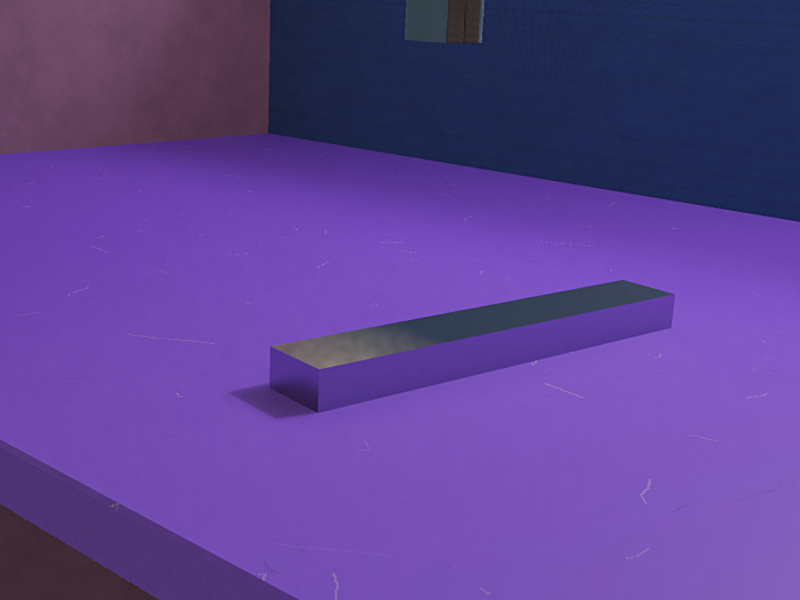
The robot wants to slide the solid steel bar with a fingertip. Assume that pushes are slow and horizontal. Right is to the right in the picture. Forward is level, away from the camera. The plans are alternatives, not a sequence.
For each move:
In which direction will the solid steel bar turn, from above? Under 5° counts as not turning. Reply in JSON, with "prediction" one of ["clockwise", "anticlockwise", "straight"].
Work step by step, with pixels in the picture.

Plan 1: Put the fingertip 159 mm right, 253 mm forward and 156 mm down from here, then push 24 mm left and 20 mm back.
Center of mass: (494, 336)
Path: (668, 294) to (637, 301)
The line of the push goes through the center of mass.
That leaves almost no lever to turn it.
Answer: {"prediction": "straight"}

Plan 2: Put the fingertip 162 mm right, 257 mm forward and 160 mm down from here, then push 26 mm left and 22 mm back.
Center of mass: (494, 336)
Path: (671, 298) to (636, 306)
Looking along the push, its line passes 1 mm right of the center of mass.
That leaves almost no lever to turn it.
Answer: {"prediction": "straight"}
